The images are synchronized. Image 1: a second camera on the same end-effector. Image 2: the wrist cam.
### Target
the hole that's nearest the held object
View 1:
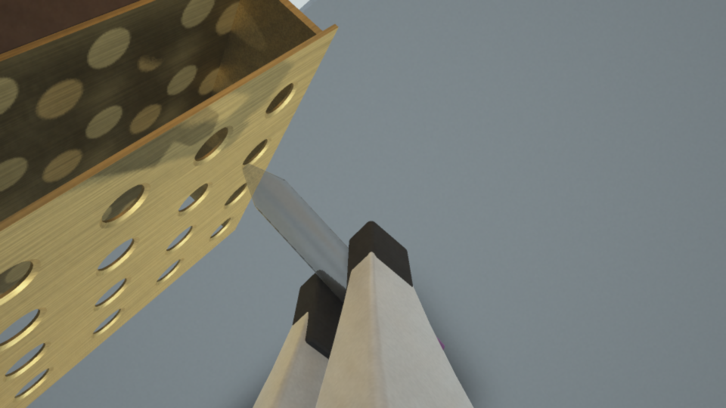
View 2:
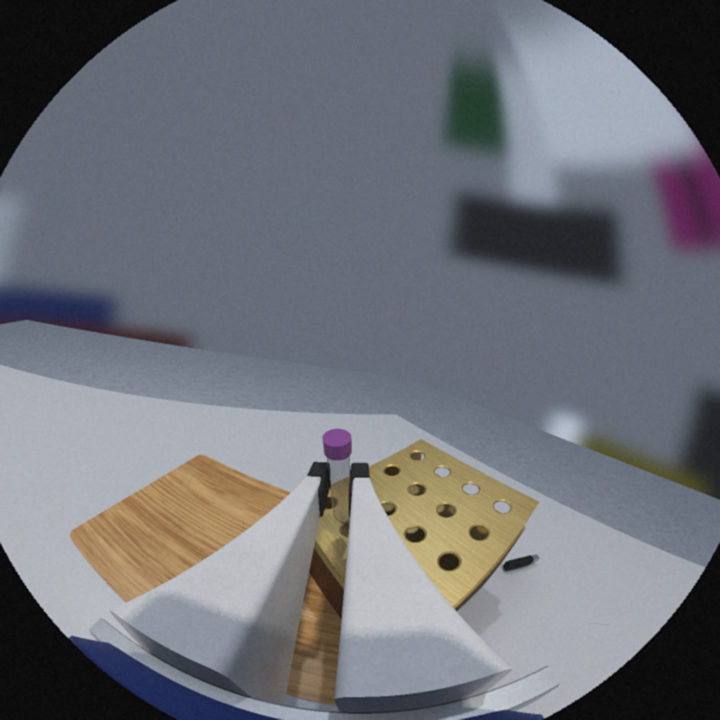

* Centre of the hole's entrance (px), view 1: (213, 146)
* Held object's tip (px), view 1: (246, 167)
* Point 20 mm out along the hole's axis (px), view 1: (266, 195)
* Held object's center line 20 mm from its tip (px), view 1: (296, 221)
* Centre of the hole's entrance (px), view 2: (350, 528)
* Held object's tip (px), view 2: (343, 522)
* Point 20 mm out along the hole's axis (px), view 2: (347, 510)
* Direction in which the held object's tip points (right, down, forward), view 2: [0.00, 0.94, 0.35]
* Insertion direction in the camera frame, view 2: [0.06, 0.96, 0.29]
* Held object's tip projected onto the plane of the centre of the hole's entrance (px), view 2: (345, 532)
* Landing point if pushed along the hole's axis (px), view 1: (214, 138)
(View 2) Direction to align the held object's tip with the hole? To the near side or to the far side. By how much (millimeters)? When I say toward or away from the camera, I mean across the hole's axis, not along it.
2.5 mm to the far side
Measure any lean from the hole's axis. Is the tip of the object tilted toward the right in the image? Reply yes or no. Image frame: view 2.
no
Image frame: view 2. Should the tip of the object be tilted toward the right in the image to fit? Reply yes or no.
yes
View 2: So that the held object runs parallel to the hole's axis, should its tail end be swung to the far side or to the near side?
Far side
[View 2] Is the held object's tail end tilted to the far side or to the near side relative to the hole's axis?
Near side
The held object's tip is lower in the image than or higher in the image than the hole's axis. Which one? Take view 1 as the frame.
Higher
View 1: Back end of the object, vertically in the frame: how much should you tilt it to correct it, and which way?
5°, up
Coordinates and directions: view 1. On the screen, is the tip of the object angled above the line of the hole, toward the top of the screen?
Yes
